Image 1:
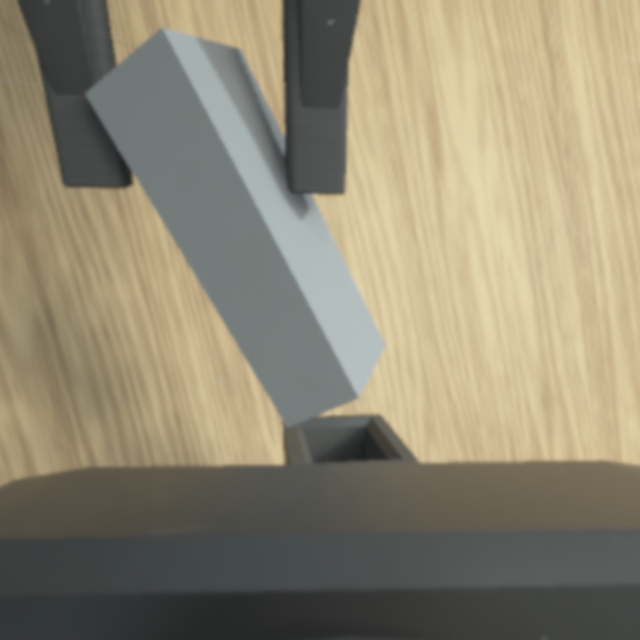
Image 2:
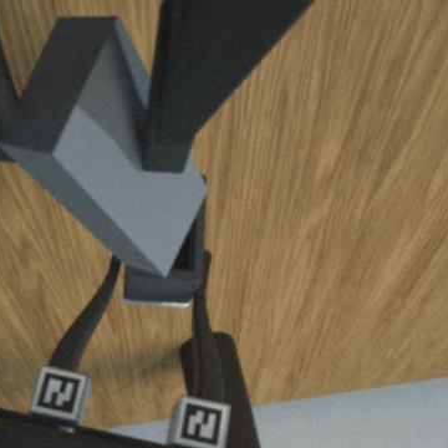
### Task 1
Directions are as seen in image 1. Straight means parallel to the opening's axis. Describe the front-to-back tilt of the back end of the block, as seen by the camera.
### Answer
Leaning toward the camera
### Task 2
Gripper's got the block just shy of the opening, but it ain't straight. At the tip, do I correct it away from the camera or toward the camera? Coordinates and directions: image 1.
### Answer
Toward
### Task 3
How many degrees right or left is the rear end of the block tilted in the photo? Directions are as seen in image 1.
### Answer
28° left.
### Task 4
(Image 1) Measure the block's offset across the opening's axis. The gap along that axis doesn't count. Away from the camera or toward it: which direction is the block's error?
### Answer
Toward the camera.
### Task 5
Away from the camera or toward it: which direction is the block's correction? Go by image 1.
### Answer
Away from the camera.
